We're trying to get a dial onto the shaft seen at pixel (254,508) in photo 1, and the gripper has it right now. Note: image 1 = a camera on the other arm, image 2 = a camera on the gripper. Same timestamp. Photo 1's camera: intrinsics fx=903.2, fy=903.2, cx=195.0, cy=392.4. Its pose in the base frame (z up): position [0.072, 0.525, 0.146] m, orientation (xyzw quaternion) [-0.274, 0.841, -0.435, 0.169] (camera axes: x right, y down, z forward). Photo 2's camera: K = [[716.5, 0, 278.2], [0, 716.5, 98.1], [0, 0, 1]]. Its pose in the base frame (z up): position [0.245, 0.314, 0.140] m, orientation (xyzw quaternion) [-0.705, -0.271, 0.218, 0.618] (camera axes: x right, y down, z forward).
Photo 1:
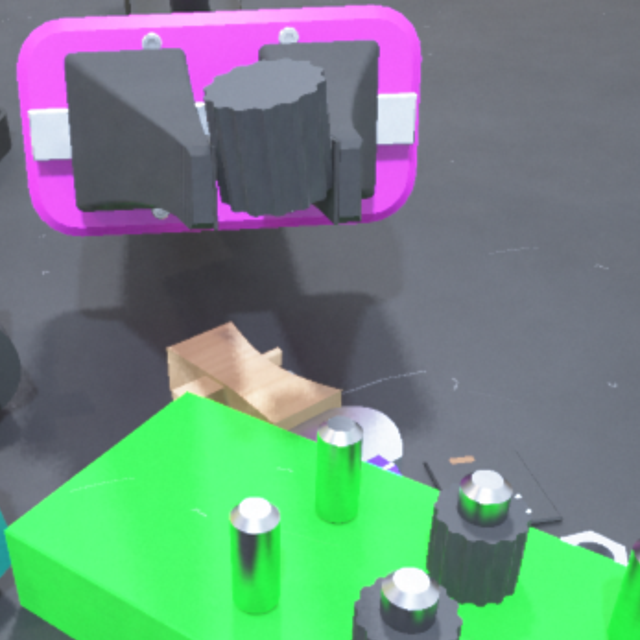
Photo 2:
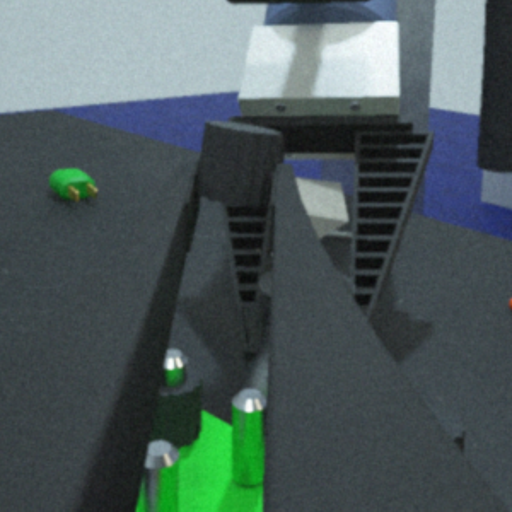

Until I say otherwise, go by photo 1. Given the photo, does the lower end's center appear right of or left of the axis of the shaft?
right
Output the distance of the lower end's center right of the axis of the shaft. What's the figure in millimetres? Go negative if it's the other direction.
3.5
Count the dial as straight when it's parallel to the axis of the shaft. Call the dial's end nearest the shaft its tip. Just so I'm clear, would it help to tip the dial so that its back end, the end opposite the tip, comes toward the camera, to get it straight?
No
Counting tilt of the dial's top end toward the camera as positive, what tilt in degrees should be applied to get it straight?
-6.3°
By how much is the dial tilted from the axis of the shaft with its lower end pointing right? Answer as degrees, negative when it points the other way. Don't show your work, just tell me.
6.9
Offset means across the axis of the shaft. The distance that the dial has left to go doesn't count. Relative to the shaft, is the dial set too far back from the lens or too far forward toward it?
Too far back from the lens, 10.5 mm.
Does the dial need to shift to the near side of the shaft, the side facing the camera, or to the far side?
near
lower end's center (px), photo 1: x=276, y=187
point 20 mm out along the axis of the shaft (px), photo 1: x=253, y=410
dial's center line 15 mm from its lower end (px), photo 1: x=263, y=86
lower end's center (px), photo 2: x=232, y=197
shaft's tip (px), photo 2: x=250, y=394
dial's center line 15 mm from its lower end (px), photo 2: x=242, y=128
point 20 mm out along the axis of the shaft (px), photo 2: x=252, y=315
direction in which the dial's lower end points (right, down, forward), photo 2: [-0.16, 0.99, 0.05]
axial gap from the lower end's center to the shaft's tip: 51.6 mm
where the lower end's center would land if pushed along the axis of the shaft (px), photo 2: x=227, y=418
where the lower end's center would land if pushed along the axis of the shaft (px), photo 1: x=275, y=467
